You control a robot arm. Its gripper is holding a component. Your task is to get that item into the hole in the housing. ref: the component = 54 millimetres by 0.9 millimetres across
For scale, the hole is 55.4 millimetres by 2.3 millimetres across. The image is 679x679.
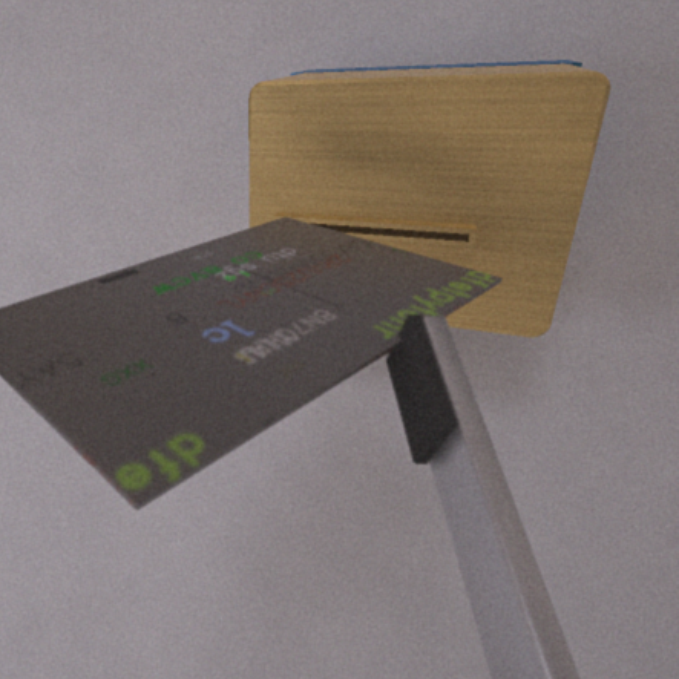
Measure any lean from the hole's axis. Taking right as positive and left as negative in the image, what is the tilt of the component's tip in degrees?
23.6°

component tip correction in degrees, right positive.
-23.6

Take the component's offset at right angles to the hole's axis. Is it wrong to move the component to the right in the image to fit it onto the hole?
Yes

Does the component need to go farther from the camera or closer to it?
Farther from the camera, by 12 mm.

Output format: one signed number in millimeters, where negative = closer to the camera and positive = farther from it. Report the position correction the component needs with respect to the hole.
12

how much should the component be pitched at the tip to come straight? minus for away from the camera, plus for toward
-9.5°

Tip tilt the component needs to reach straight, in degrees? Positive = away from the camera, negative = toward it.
+9.5°

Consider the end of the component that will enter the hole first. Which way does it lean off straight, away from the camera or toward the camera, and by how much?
Toward the camera, 9.5°

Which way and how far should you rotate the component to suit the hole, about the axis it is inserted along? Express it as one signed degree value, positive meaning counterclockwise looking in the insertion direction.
+2.7°
